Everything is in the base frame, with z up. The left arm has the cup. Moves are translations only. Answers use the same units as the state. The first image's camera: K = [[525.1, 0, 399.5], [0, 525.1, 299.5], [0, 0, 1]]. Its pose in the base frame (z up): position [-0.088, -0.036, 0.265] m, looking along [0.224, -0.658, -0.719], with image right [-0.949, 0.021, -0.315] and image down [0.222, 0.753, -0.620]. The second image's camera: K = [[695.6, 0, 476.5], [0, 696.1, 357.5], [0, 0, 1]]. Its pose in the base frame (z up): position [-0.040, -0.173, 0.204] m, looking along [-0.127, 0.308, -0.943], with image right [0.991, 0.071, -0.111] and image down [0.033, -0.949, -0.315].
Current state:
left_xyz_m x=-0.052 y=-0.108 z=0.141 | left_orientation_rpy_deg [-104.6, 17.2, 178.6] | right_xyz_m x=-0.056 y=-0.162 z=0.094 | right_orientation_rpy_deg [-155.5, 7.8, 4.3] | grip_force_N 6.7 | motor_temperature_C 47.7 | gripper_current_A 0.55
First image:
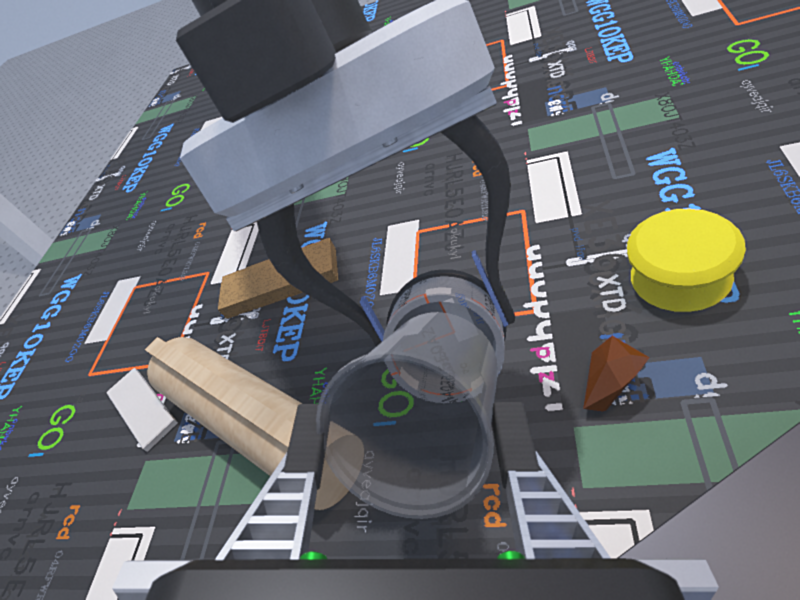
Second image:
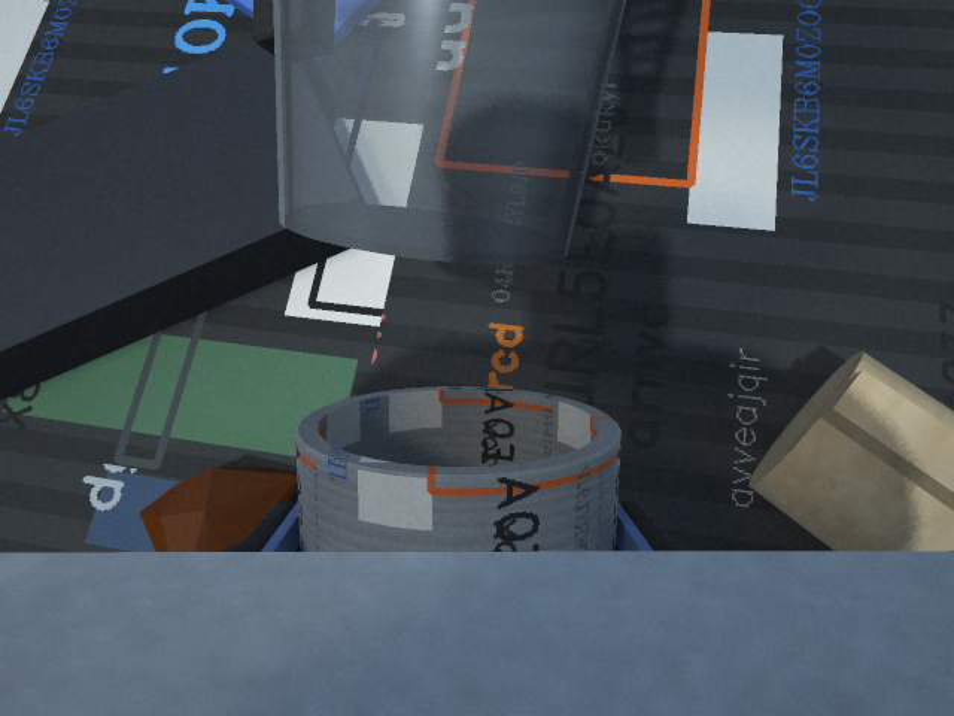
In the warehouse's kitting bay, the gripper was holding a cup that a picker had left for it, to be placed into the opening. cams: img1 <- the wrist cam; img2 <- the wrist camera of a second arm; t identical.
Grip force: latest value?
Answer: 6.7 N

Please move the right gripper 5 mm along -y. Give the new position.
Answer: x=-0.056 y=-0.167 z=0.094
